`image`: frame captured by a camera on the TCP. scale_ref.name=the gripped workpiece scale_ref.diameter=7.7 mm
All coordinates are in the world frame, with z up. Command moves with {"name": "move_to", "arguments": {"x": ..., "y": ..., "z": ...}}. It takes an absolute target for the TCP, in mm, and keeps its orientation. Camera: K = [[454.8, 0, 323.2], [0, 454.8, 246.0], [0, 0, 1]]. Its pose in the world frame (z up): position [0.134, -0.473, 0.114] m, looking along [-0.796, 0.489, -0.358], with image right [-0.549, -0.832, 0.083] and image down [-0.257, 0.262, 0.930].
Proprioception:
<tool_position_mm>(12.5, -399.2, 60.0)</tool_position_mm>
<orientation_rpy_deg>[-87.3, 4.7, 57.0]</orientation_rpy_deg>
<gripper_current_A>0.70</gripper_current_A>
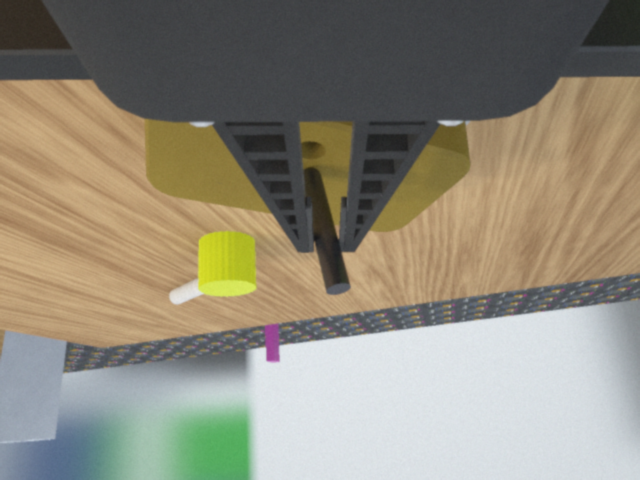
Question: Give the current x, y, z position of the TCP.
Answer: (12.5, -399.2, 60.0)
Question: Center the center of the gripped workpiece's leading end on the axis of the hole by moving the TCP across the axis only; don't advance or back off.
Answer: {"name": "move_to", "arguments": {"x": 21.3, "y": -406.2, "z": 59.7}}
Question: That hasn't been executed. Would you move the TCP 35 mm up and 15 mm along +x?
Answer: {"name": "move_to", "arguments": {"x": 27.5, "y": -399.2, "z": 95.0}}
